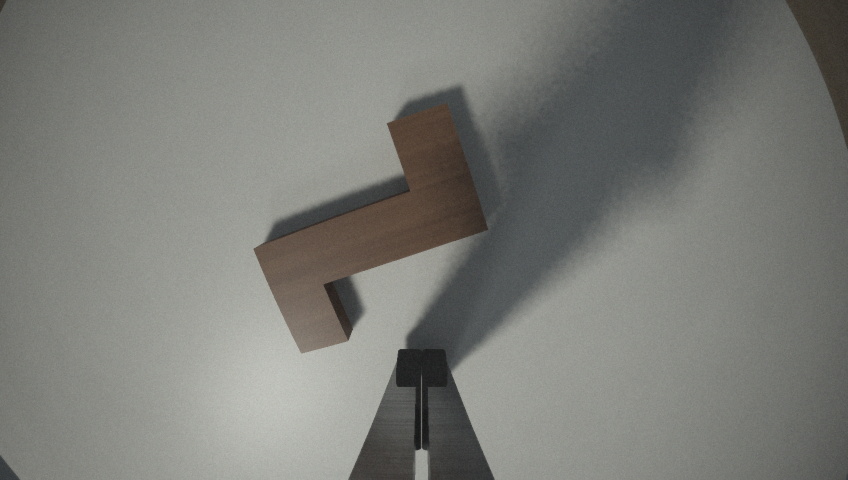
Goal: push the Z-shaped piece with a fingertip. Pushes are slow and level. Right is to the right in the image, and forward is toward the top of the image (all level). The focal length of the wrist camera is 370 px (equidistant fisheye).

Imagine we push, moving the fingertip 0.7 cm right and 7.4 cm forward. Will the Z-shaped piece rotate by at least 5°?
Yes
